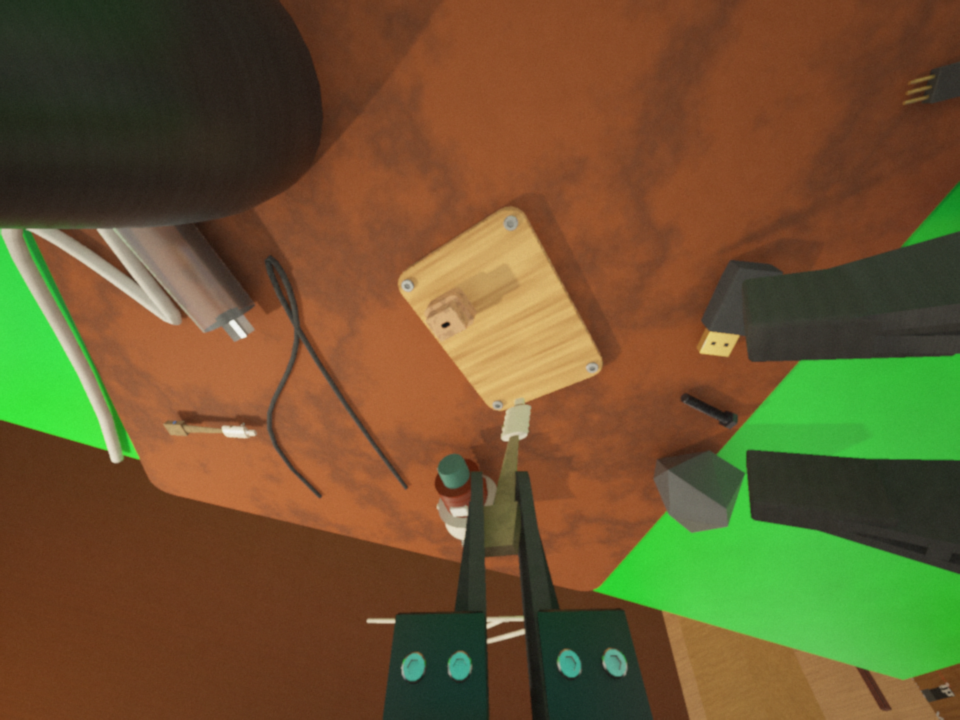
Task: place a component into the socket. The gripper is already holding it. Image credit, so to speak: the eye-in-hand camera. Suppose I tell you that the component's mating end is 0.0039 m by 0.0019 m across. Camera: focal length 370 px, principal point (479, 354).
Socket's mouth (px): (445, 325)
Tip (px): (519, 400)
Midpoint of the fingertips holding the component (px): (498, 476)
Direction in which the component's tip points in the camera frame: [0.19, -0.48, 0.86]
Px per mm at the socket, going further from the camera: 2.1
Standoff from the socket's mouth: 25.6 mm
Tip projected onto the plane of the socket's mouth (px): (521, 360)
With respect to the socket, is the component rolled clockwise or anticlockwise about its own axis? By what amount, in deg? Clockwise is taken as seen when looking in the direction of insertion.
Unclear from this view: somewhere between 22.0° clockwise and 7.0° anticlockwise. I'd look again from closer, or from another side.
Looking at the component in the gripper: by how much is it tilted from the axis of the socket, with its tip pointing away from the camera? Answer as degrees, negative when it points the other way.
+3.8
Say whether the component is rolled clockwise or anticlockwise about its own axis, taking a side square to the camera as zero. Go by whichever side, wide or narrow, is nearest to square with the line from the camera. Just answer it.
Anticlockwise
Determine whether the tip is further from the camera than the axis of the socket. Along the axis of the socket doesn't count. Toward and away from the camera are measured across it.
Yes
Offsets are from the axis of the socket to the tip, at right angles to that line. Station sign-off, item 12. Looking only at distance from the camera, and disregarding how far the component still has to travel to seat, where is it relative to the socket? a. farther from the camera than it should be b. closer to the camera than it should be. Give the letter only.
a
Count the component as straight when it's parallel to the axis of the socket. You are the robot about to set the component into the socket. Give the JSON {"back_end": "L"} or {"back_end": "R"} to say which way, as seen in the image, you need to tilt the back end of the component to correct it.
{"back_end": "R"}
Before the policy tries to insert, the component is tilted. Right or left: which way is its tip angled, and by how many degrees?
Right, 4.6 degrees
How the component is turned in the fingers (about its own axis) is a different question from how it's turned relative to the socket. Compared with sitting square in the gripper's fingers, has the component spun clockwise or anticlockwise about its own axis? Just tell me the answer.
Anticlockwise
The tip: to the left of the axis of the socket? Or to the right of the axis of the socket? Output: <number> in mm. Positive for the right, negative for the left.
+34.0
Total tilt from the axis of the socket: 6.0°
